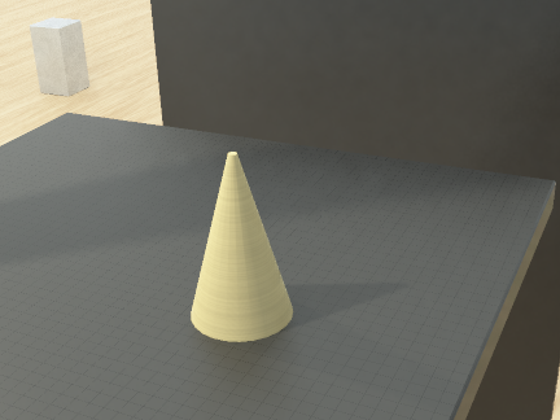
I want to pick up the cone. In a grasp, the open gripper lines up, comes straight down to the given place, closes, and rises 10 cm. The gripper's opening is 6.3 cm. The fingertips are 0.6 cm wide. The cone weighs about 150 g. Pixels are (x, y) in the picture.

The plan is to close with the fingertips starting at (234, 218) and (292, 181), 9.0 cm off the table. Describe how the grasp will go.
The fingers miss it, and close on air.
